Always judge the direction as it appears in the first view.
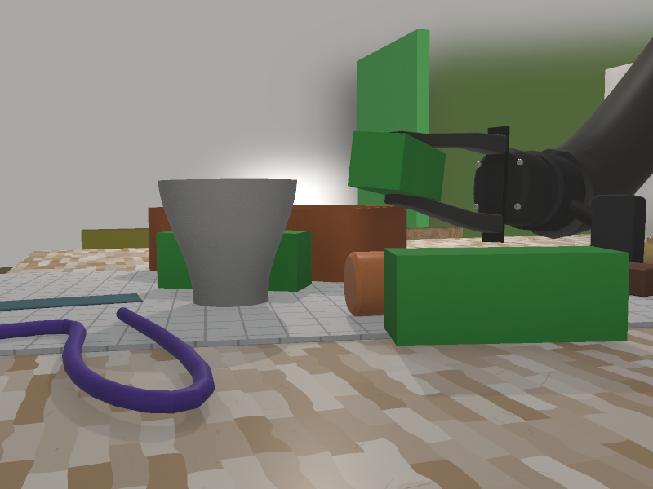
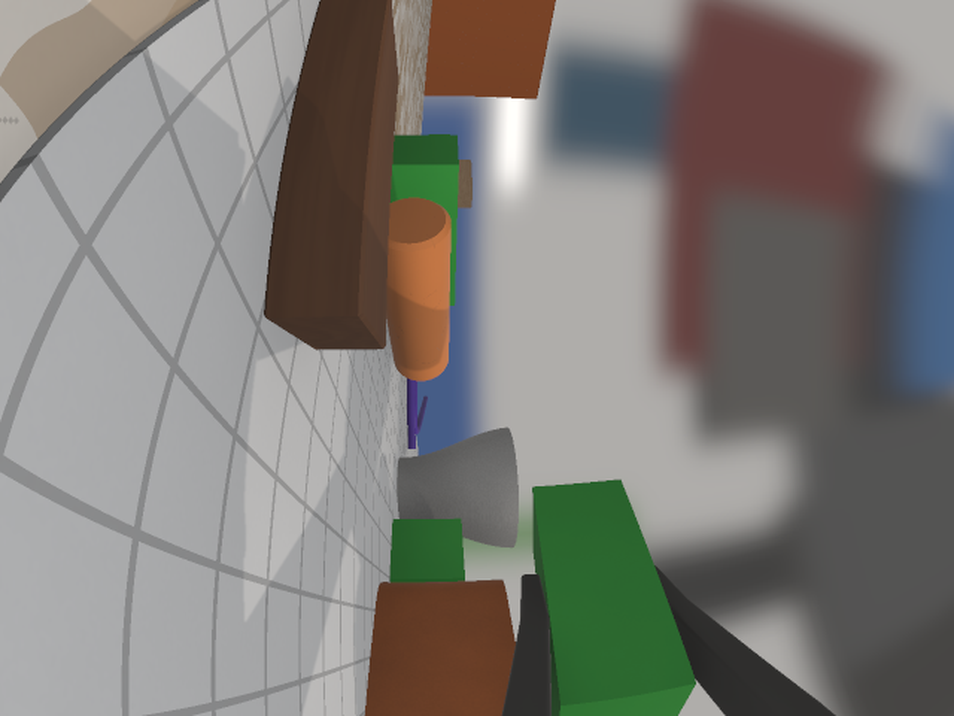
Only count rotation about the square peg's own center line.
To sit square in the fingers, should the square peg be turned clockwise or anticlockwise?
Anticlockwise
